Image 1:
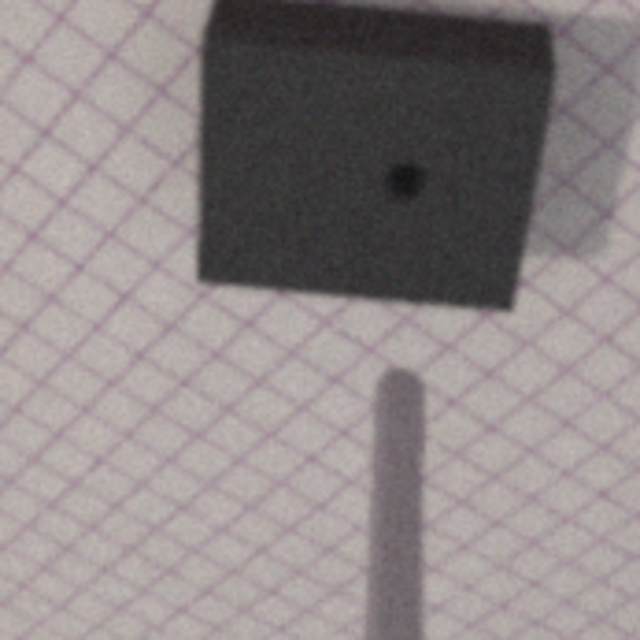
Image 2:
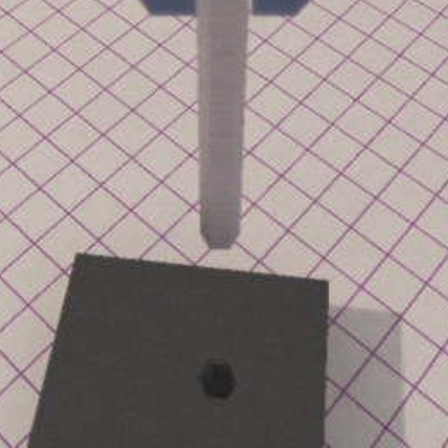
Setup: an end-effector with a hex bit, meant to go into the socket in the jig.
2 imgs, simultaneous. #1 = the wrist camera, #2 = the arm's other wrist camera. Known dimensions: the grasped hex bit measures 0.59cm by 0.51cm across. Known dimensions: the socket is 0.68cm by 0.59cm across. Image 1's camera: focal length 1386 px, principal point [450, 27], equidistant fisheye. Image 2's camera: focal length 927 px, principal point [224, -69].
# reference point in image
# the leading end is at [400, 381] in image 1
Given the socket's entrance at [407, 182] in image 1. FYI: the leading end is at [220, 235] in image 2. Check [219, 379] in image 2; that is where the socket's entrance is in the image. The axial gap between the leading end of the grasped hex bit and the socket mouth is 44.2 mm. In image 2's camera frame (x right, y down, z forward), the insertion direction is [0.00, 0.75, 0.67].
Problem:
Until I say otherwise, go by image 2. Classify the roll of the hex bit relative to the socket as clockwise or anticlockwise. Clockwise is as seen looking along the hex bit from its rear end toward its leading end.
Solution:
anticlockwise
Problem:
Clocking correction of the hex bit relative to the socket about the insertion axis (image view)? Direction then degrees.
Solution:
CW 7 deg
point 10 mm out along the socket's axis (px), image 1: [406, 224]
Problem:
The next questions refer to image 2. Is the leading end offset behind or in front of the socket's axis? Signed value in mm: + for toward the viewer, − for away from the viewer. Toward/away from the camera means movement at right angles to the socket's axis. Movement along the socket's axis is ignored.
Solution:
-2.5
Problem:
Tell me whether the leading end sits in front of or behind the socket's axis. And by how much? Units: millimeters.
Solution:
behind, 2.5 mm
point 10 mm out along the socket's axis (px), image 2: [219, 354]
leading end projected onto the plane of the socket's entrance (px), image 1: [408, 168]
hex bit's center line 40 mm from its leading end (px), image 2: [222, 61]
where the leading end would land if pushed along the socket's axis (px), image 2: [220, 364]
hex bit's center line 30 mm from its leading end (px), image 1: [395, 581]
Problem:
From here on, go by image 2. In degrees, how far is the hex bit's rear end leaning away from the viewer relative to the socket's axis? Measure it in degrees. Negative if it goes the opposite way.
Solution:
-1
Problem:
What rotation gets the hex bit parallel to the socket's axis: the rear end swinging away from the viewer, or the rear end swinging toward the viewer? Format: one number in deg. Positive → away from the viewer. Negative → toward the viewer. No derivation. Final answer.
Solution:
1
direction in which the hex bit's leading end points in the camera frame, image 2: [-0.01, 0.74, 0.68]
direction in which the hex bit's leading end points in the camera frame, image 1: [-0.01, -0.50, 0.86]
